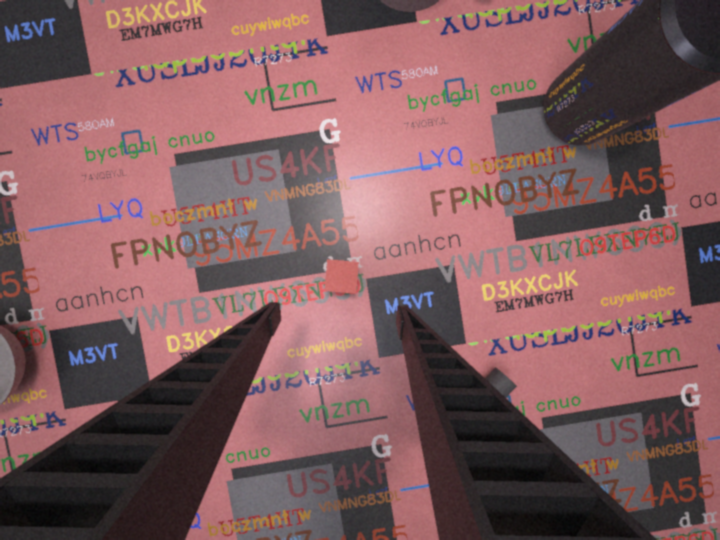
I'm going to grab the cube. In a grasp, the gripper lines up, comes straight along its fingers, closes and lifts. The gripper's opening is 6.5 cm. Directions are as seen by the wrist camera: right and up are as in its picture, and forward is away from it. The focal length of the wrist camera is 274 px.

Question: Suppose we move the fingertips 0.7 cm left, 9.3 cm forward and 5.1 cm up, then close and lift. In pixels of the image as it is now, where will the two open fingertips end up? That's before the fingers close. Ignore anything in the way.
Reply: (302, 238) and (374, 240)

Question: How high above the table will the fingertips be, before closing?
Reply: 2.2 cm

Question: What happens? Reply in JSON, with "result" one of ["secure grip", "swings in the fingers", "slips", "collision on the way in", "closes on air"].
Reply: {"result": "closes on air"}

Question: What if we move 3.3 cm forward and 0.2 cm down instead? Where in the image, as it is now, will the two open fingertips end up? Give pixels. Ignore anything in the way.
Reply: (294, 306) and (389, 308)

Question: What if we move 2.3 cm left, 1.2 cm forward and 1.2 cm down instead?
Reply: (248, 327) and (355, 330)

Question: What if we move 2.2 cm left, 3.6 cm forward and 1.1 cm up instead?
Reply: (265, 287) and (358, 289)

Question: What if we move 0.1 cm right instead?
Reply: (282, 311) and (397, 314)
